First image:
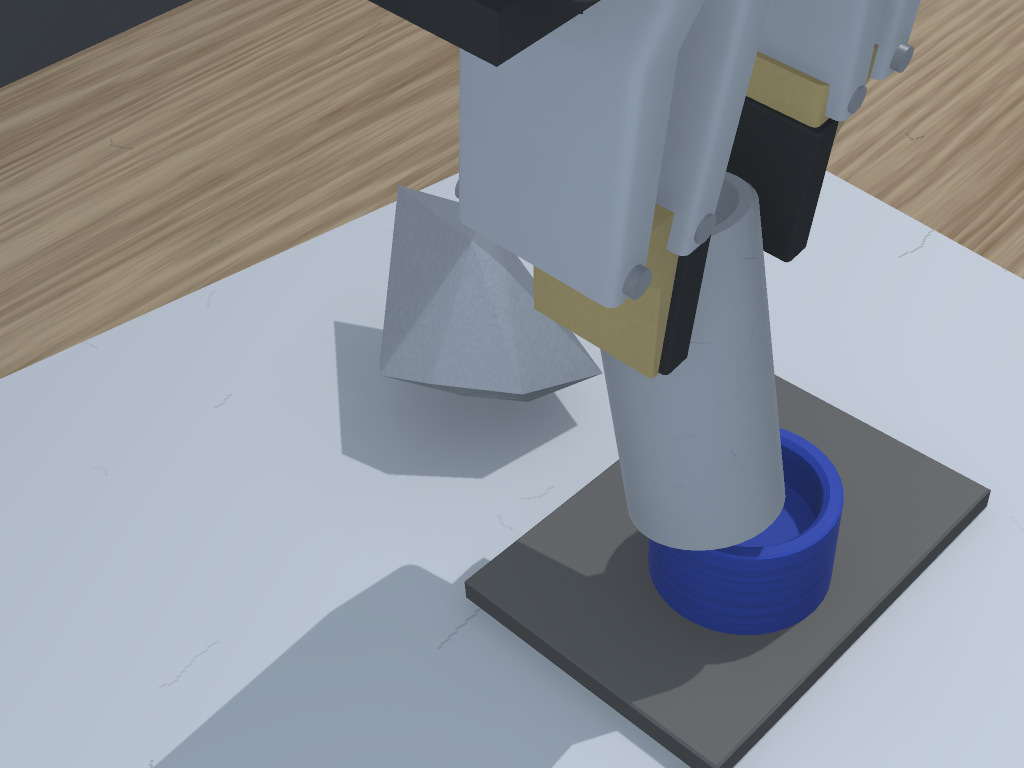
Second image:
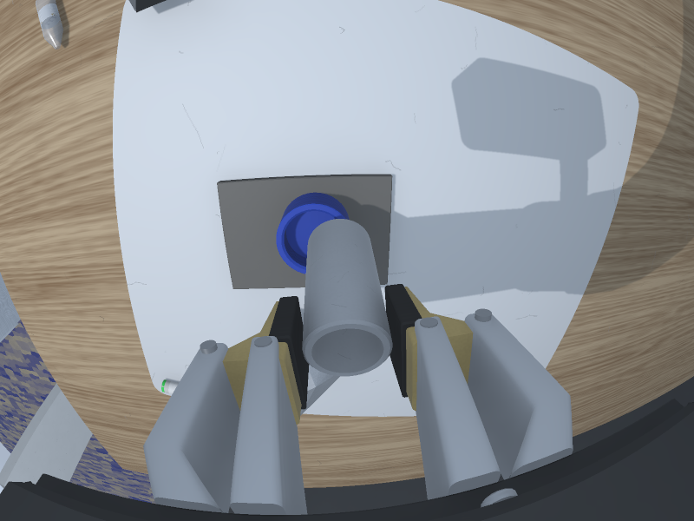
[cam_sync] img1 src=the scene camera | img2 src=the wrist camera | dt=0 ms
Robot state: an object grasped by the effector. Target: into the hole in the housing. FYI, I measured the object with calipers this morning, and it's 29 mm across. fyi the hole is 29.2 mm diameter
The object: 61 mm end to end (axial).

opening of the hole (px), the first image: (746, 485)
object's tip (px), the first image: (705, 497)
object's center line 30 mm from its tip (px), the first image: (687, 363)
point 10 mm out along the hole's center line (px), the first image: (749, 448)
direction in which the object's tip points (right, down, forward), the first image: [0.18, 0.82, 0.55]
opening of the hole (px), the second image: (314, 241)
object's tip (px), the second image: (339, 246)
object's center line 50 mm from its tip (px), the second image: (345, 327)
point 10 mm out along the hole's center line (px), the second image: (313, 249)
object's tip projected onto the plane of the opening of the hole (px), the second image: (338, 242)
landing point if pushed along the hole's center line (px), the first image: (704, 516)
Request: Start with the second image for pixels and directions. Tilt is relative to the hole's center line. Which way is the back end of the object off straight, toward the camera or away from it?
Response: Away from the camera, by 11°.
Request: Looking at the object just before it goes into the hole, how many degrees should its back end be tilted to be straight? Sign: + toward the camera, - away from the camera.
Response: +11°
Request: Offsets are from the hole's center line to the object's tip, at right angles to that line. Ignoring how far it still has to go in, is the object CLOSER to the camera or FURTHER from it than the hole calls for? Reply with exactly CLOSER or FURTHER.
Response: FURTHER
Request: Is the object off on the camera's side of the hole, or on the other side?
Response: the other side
